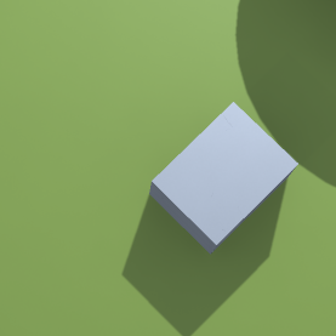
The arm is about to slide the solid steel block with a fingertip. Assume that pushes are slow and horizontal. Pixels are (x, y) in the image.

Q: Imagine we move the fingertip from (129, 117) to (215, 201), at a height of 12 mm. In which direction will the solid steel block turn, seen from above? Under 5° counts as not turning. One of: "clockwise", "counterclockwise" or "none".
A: counterclockwise
